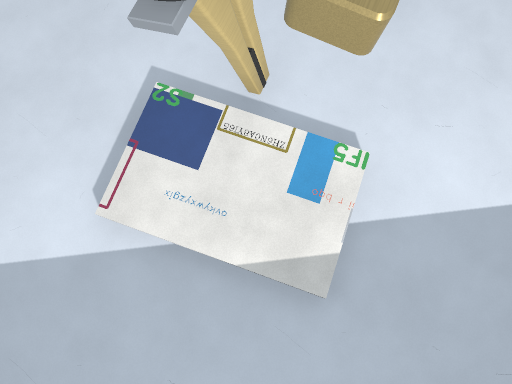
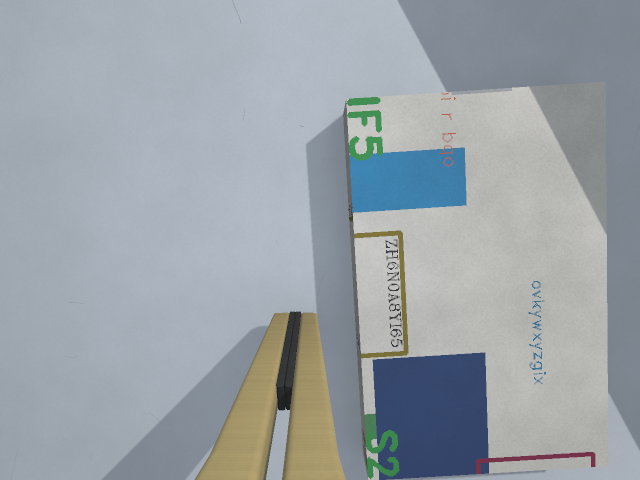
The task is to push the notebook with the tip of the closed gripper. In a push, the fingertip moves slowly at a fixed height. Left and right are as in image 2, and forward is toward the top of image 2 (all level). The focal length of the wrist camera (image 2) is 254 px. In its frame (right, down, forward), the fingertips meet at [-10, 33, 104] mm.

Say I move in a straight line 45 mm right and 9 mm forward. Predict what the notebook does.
It slides along with almost no turn.

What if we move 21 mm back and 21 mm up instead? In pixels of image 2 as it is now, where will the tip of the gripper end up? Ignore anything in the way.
[290, 406]

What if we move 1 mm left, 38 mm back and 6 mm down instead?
[295, 400]
